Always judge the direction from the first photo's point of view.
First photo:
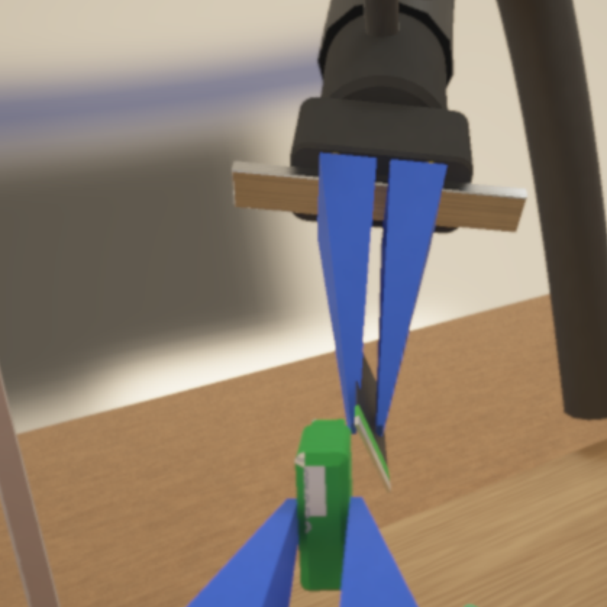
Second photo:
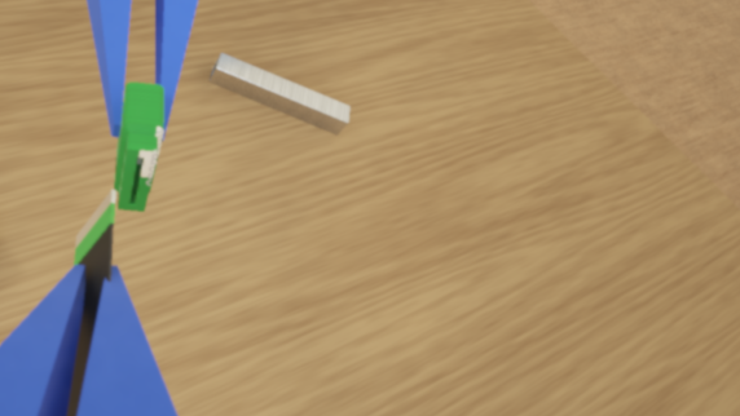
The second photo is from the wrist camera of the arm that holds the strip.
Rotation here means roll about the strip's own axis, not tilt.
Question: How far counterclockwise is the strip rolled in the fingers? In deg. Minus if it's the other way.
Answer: 28
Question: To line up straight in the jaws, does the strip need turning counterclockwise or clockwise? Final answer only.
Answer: clockwise
